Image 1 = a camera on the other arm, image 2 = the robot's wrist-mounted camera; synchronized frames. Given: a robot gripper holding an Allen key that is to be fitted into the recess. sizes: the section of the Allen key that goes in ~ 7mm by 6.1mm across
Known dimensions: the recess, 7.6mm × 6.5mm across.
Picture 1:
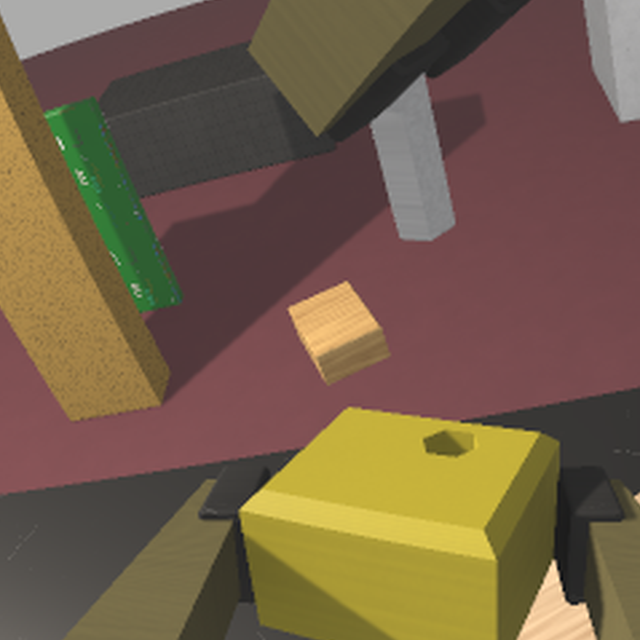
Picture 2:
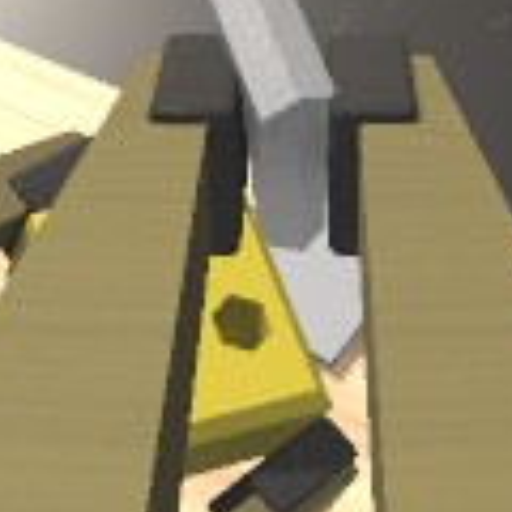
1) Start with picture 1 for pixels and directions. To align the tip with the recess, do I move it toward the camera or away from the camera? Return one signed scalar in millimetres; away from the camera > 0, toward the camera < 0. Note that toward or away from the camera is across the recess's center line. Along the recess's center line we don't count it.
4.2
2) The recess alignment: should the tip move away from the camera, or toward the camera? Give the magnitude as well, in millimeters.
away, 4.2 mm
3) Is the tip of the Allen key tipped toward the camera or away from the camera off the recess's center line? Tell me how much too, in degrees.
away, 20 degrees
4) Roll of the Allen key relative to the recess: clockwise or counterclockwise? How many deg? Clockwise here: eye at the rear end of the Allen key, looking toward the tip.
clockwise, 1 degree
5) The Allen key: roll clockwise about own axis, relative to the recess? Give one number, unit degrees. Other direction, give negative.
1
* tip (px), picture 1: (425, 226)
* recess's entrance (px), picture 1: (450, 443)
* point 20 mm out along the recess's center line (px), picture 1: (444, 289)
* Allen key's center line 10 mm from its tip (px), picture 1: (407, 146)
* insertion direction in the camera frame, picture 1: [0.04, 0.93, 0.35]
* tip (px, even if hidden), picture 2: (290, 221)
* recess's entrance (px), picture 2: (241, 323)
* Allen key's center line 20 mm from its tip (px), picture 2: (286, 138)
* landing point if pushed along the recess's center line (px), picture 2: (205, 330)
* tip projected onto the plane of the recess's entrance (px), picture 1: (436, 459)
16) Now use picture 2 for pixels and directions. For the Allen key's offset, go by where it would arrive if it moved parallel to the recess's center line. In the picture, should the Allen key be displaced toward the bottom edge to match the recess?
No
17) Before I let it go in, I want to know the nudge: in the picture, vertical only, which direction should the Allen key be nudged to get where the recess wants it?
Up
